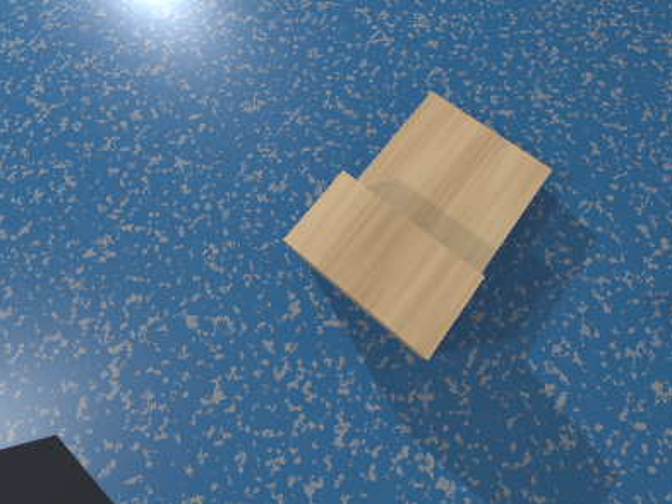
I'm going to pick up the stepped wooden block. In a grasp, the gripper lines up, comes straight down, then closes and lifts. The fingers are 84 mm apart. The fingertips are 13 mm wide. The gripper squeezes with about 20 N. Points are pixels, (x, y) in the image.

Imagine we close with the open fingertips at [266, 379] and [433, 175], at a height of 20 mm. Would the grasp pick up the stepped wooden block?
Yes
